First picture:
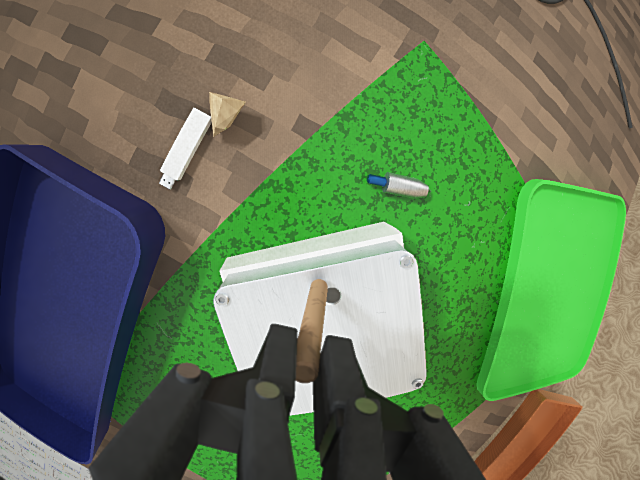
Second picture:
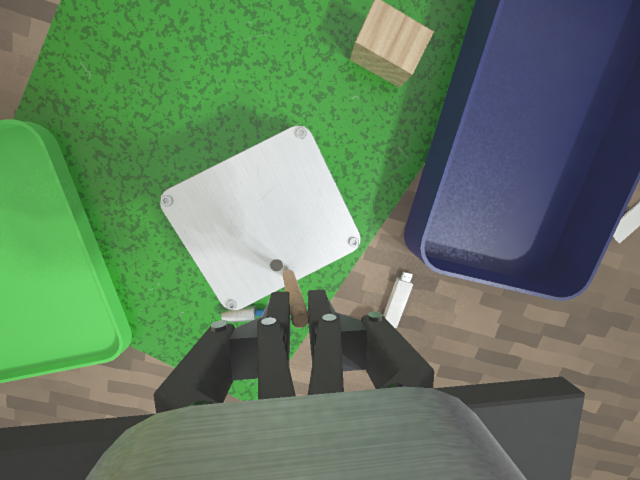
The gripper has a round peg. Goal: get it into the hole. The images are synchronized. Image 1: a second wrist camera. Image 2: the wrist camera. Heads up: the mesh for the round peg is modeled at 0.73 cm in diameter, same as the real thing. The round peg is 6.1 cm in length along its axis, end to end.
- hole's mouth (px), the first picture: (332, 296)
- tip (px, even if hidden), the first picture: (319, 286)
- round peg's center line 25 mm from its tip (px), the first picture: (314, 312)
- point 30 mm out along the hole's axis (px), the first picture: (338, 329)
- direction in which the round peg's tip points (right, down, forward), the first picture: [0.07, -0.23, 0.97]
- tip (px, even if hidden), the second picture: (288, 275)
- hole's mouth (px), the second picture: (276, 265)
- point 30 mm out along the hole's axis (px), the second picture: (272, 282)
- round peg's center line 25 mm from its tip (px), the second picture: (292, 289)
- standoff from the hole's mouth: 4 mm
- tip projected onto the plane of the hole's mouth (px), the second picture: (288, 272)
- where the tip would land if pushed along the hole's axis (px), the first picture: (318, 282)

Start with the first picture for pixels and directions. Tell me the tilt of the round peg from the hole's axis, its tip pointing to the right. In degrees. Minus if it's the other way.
6

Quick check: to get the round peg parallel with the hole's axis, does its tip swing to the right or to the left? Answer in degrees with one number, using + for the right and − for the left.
-6

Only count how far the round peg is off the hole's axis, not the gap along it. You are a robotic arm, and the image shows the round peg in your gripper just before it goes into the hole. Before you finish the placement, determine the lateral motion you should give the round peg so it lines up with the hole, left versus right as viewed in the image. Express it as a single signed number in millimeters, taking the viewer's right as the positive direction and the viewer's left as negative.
+5 mm

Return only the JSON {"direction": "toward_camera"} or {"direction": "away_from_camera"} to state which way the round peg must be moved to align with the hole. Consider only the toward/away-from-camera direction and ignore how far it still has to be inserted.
{"direction": "away_from_camera"}

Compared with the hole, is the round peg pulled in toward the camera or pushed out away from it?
Pulled in
